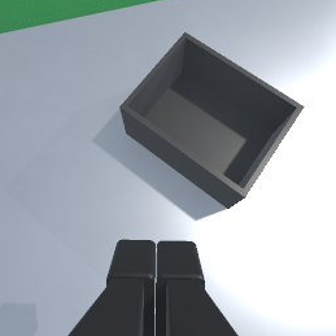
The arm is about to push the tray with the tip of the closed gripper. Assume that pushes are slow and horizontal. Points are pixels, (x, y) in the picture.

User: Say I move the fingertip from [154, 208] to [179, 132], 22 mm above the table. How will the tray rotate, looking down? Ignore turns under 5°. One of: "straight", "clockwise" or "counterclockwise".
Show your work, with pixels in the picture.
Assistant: In the picture, it goes mostly up.
The center of mass is at [205, 123].
The push's line passes left of the center of mass.
Pushing up, left of the center of mass, turns it clockwise.
Answer: clockwise
